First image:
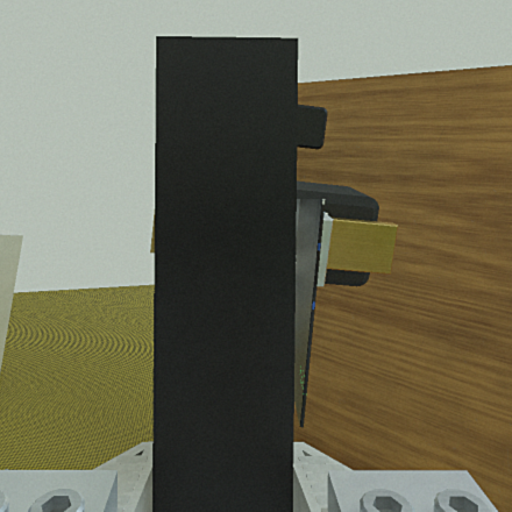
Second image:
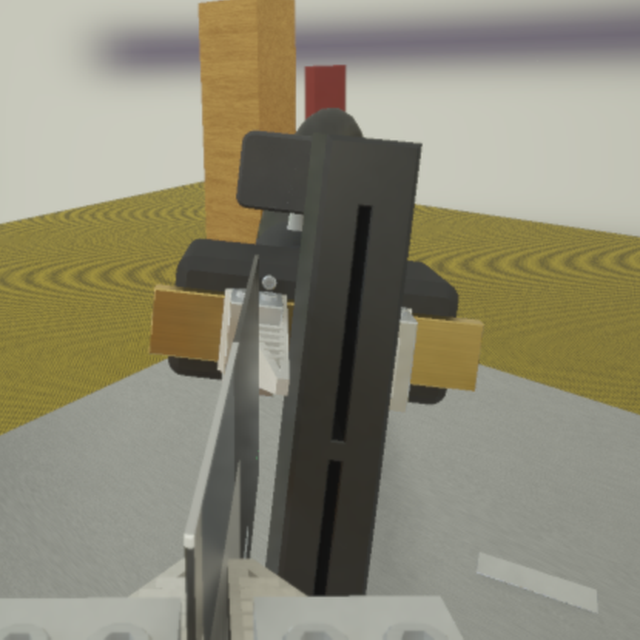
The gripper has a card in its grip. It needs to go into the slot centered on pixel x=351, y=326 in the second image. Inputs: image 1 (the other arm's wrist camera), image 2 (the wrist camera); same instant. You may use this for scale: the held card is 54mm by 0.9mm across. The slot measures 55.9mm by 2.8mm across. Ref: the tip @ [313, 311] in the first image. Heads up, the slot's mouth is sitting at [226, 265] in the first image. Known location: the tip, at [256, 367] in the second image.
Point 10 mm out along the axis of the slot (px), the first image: [226, 256]
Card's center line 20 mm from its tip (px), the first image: [303, 294]
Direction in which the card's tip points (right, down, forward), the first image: [-0.05, -0.08, -1.00]
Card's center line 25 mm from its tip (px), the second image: [247, 428]
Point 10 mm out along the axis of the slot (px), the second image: [358, 340]
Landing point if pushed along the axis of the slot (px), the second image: [257, 363]
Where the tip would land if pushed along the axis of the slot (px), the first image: [314, 315]
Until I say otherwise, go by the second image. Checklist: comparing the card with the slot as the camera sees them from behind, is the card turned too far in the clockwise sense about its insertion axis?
No
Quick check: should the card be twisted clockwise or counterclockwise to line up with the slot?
clockwise
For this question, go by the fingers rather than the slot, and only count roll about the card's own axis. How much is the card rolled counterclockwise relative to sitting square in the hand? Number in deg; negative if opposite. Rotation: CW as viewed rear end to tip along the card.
1
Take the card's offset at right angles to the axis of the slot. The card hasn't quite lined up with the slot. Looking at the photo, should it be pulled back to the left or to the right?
It should be pulled back to the right.
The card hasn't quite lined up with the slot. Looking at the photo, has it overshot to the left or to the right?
It has overshot to the left.
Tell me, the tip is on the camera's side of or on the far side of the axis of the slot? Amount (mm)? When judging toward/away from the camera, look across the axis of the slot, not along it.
5 mm to the far side
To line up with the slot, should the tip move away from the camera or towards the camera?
Towards
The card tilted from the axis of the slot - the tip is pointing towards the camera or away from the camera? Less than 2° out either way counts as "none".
Towards
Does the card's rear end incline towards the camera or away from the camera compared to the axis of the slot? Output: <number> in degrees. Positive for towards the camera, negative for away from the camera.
-4
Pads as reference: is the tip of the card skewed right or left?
Right
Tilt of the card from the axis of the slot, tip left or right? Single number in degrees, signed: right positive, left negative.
5
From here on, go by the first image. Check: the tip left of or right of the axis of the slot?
Right
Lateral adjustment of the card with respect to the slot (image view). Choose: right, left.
Left
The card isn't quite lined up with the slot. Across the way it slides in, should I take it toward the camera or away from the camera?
toward
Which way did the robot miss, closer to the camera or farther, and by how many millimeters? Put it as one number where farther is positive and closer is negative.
+18 mm
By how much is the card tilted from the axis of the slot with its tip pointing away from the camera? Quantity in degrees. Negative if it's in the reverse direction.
-6
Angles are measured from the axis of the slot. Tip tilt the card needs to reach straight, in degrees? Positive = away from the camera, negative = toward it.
+6°
